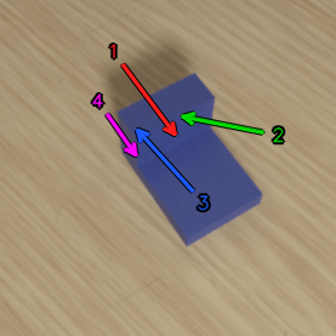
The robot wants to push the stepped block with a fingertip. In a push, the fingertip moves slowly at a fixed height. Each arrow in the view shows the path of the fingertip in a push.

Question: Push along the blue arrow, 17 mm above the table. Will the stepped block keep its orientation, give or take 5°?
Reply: No
